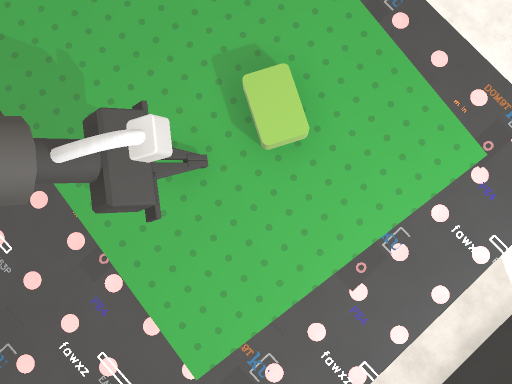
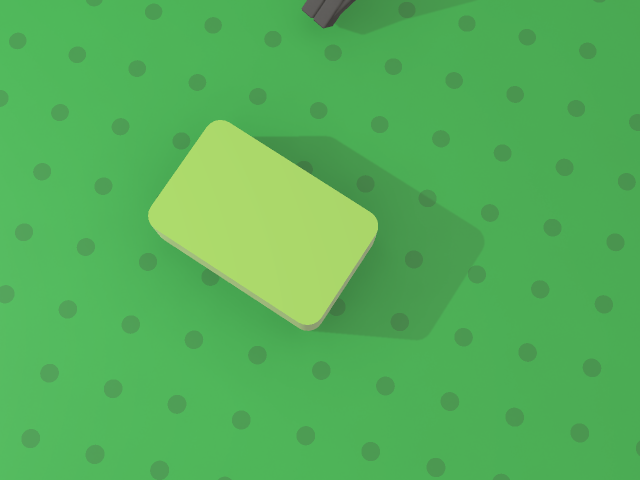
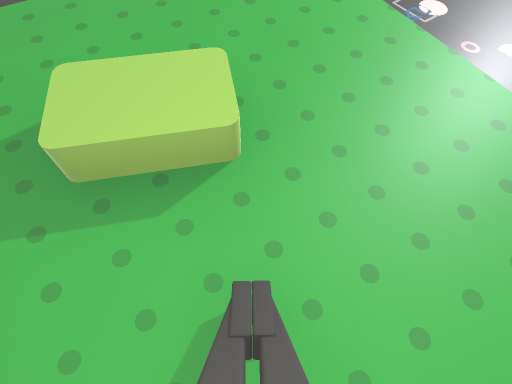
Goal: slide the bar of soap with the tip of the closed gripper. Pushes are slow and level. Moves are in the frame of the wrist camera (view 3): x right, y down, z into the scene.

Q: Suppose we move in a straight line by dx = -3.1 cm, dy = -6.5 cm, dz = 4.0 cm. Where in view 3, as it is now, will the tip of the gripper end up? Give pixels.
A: [186, 128]

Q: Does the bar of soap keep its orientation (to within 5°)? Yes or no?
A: No

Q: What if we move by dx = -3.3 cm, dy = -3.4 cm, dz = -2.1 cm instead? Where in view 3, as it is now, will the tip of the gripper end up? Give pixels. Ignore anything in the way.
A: [136, 194]

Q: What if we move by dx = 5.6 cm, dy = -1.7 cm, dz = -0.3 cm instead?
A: [414, 245]
